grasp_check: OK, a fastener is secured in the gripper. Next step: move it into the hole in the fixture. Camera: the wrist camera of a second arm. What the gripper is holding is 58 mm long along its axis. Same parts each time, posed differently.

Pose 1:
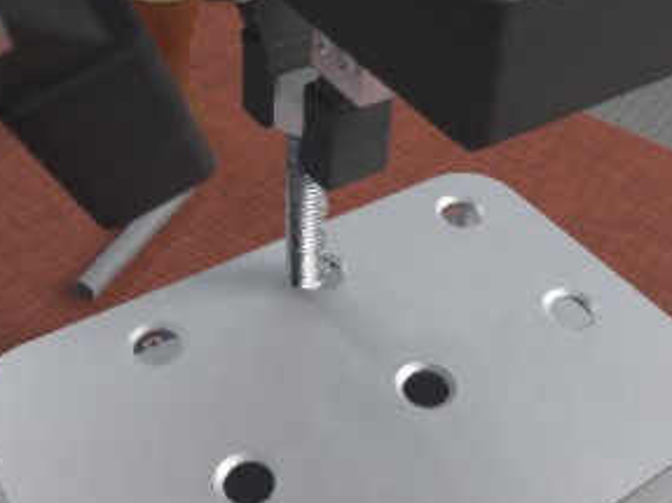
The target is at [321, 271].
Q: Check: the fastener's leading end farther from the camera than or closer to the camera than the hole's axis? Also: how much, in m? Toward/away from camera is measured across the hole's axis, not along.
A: Closer, 0.0025 m

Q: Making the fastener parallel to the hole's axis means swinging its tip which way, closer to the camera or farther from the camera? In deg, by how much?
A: 0 deg
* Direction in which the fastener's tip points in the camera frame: [-0.05, 0.82, 0.57]

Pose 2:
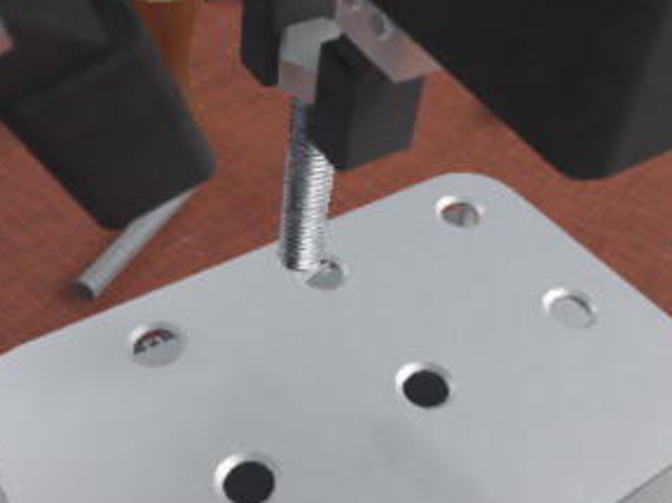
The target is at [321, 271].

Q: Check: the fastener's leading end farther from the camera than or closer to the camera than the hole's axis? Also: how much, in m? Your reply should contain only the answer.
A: Closer, 0.0245 m

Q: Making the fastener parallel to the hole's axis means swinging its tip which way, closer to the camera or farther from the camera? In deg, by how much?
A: Closer, 5 deg
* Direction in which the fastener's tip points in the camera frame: [-0.11, 0.76, 0.64]

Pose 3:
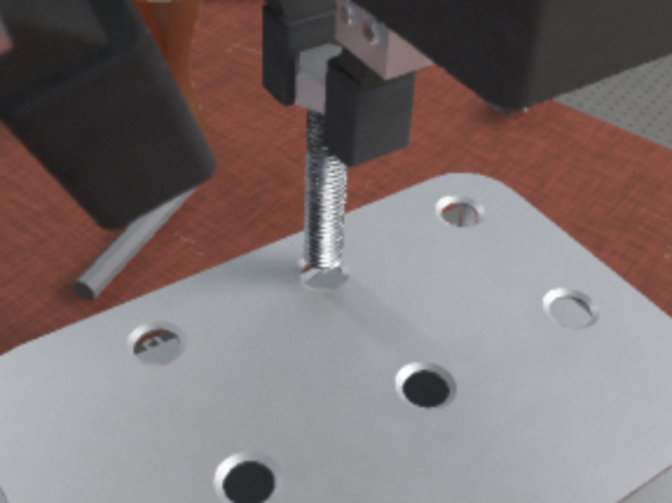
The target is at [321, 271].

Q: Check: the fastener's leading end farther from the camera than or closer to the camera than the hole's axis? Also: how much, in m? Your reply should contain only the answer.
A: 0.0000 m

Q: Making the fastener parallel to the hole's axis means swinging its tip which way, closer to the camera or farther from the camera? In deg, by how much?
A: 0 deg
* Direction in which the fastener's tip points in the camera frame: [-0.05, 0.82, 0.57]

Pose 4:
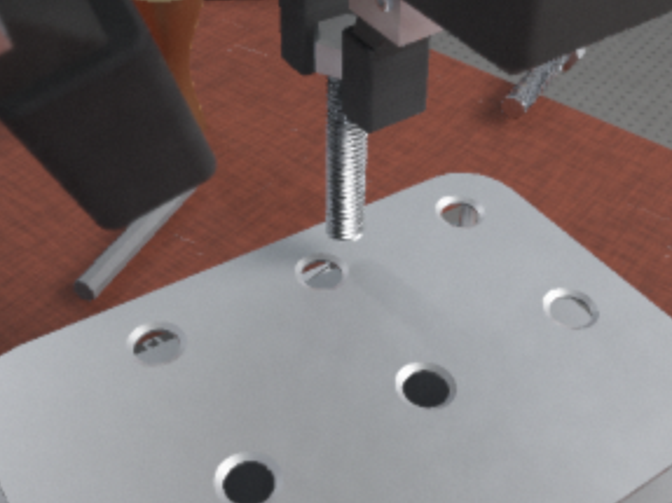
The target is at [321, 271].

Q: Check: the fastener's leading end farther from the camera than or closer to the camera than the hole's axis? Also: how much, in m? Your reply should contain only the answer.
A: Farther, 0.0070 m

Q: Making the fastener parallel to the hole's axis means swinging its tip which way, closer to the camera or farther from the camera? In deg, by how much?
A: Farther, 2 deg
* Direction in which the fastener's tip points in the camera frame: [-0.03, 0.84, 0.54]

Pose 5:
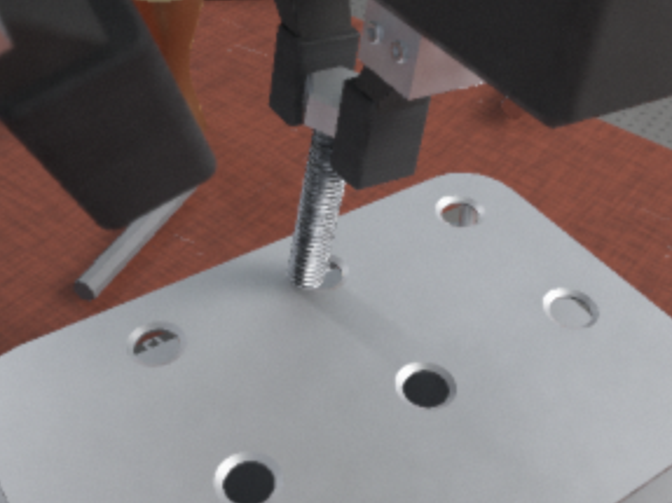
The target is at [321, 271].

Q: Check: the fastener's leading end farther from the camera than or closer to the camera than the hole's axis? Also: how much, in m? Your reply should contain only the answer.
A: Closer, 0.0026 m

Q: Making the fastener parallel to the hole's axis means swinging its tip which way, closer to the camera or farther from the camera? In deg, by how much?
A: 0 deg
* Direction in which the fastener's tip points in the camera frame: [-0.17, 0.81, 0.56]

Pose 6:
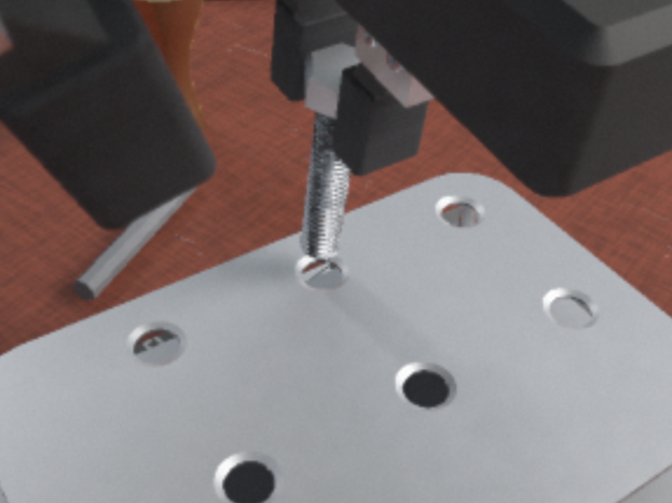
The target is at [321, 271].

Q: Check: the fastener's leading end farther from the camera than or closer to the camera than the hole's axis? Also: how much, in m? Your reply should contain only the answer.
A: Farther, 0.0013 m

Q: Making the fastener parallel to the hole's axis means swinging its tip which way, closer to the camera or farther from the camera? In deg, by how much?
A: Closer, 6 deg
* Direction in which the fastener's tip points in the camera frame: [-0.12, 0.75, 0.65]

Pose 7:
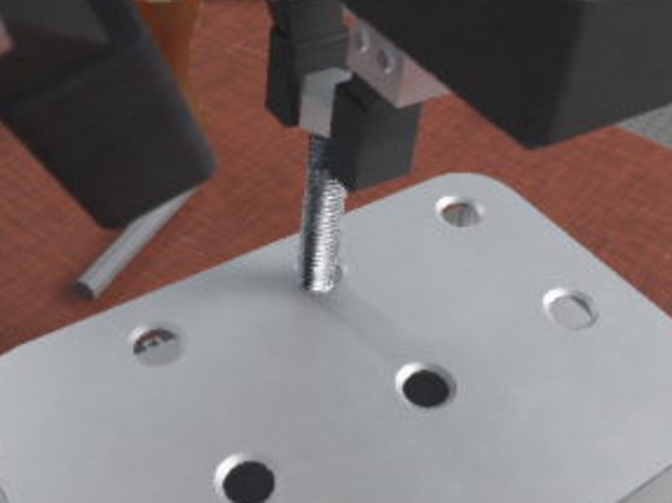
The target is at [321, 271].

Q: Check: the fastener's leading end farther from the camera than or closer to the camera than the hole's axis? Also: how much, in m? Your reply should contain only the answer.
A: Closer, 0.0036 m

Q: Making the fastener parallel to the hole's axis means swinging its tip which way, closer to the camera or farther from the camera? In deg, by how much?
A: Farther, 1 deg
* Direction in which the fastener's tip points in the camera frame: [-0.11, 0.82, 0.56]

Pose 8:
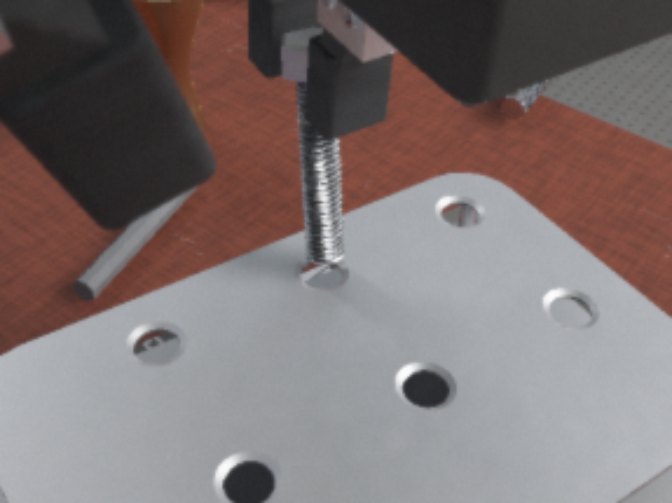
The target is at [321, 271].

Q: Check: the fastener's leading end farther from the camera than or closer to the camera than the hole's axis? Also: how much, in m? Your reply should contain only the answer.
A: Farther, 0.0015 m

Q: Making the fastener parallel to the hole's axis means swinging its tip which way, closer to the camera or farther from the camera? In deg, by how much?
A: Farther, 12 deg
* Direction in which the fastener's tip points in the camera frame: [0.03, 0.92, 0.38]
